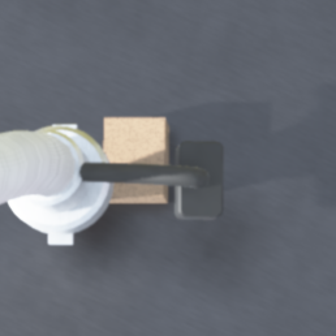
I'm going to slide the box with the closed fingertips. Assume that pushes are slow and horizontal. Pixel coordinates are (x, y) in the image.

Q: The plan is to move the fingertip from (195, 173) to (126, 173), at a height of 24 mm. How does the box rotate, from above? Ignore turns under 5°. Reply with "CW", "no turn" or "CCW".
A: CW
